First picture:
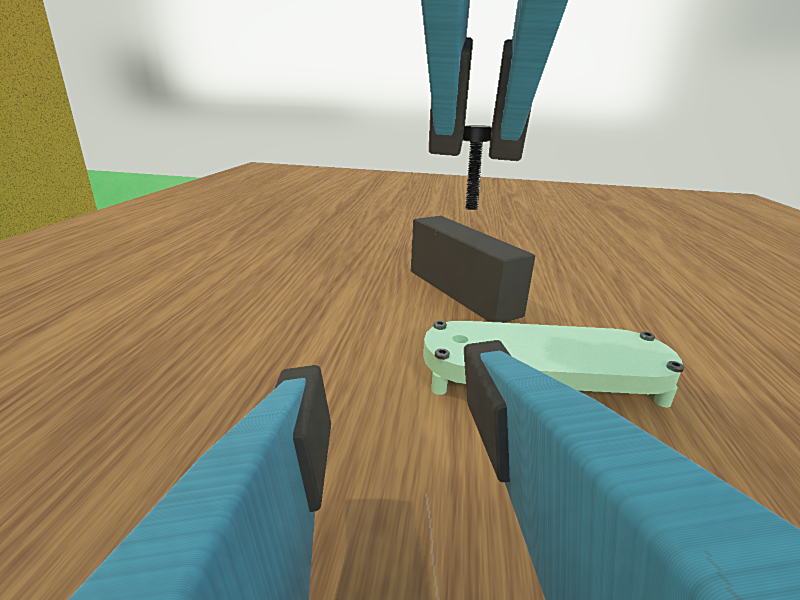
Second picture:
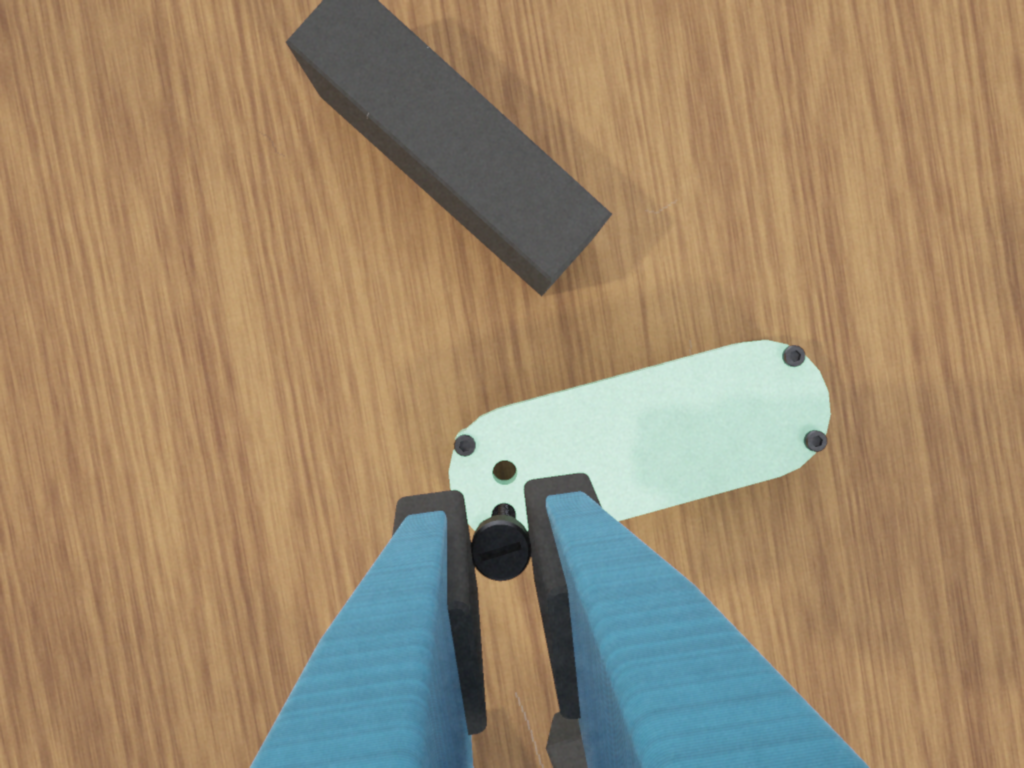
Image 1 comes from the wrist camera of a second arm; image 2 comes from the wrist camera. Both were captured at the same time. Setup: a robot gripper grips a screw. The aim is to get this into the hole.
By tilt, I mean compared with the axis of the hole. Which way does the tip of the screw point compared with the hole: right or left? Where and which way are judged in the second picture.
Right
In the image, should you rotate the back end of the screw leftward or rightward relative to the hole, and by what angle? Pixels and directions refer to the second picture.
Rightward, 2°
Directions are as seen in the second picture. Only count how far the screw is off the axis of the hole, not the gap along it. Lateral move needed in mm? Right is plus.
0.9 mm
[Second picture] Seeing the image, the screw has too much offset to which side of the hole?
The left
